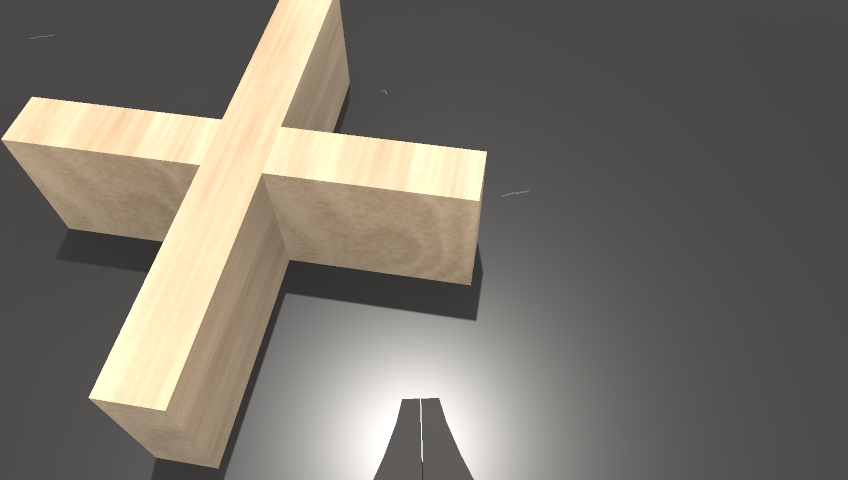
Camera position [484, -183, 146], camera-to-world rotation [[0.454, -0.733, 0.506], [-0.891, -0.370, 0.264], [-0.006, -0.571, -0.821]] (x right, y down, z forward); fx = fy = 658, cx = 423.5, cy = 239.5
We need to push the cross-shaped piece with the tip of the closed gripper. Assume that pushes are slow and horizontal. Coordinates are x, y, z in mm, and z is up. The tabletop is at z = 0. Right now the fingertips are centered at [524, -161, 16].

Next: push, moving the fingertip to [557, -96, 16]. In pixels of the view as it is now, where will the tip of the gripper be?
[248, 193]

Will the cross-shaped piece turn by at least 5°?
No.
